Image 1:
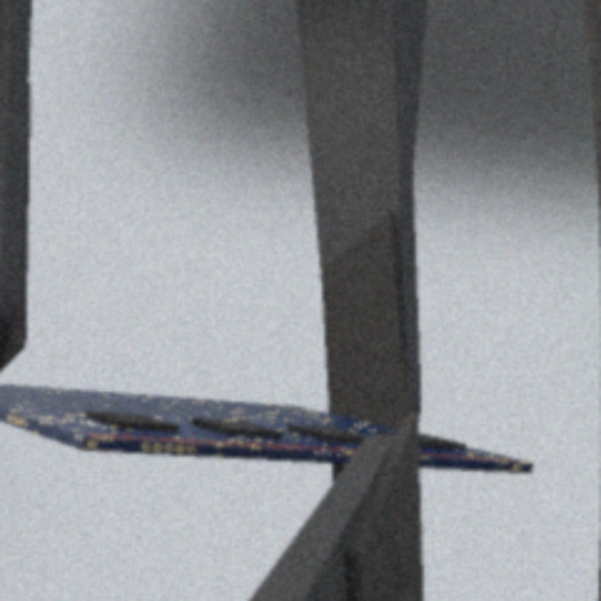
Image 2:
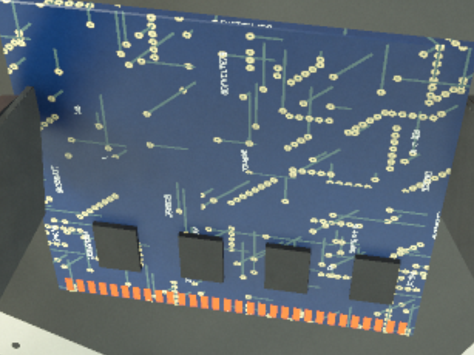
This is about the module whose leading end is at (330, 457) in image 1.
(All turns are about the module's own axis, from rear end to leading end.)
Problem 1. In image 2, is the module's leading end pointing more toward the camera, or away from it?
Away
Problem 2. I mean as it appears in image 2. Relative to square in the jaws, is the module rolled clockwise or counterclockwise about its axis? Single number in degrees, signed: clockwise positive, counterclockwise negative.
9
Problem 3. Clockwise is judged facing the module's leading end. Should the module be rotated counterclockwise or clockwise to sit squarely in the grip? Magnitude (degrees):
9° clockwise
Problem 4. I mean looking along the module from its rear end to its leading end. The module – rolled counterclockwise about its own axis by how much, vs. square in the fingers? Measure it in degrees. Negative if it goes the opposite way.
-9
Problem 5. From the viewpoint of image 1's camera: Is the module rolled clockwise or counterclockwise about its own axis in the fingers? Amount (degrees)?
9° counterclockwise
